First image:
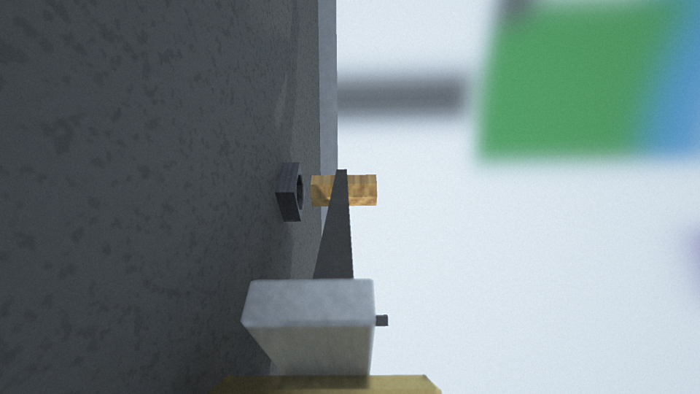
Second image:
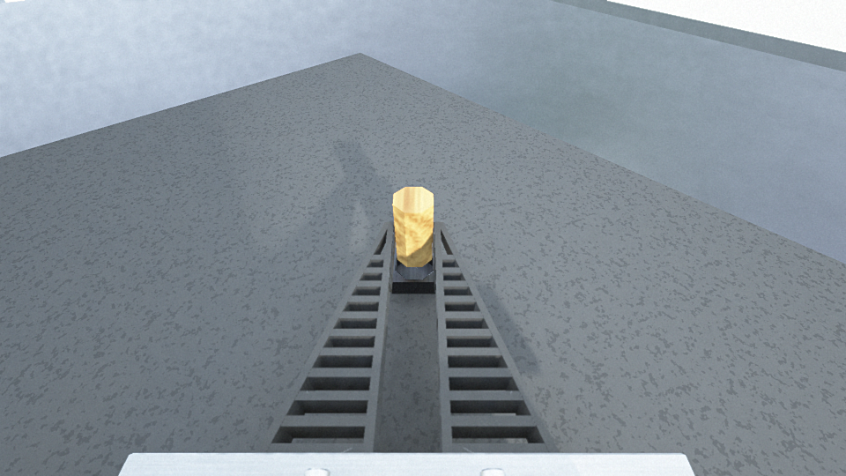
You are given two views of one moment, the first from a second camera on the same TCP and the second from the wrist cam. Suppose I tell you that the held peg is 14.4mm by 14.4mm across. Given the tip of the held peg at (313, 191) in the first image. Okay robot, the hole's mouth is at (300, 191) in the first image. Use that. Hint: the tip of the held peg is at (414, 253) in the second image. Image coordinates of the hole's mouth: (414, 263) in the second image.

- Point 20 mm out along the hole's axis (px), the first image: (342, 191)
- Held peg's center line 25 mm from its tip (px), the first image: (366, 190)
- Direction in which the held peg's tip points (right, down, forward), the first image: [-1.00, 0.02, 0.02]
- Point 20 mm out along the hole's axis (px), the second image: (414, 230)
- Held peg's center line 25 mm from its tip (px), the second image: (413, 209)
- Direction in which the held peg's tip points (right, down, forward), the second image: [0.00, 0.69, 0.72]
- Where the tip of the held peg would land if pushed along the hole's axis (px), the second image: (415, 262)
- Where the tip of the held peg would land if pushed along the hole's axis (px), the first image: (300, 191)
